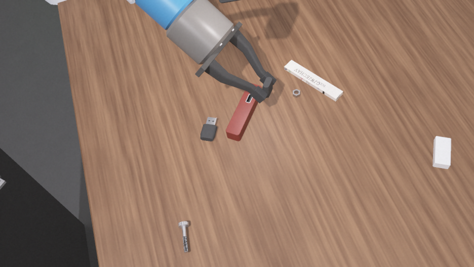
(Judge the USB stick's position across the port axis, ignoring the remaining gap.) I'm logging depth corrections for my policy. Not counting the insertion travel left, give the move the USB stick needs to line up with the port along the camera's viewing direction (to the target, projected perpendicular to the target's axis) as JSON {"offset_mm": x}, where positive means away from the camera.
{"offset_mm": 10}

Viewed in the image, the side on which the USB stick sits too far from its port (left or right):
Right

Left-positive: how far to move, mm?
23 mm
